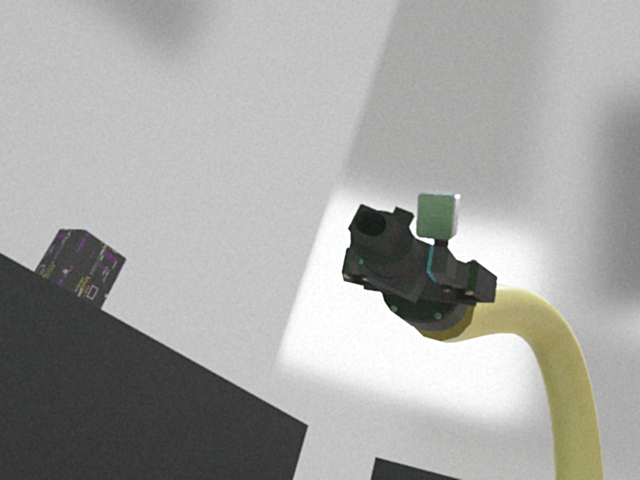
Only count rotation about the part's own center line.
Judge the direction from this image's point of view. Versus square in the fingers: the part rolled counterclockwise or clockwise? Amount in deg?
clockwise, 16.9°
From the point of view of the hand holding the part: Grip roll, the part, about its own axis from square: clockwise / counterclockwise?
counterclockwise
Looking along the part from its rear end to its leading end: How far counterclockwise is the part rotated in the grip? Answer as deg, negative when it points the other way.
16.9
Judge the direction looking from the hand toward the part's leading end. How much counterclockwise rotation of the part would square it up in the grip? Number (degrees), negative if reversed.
-16.9
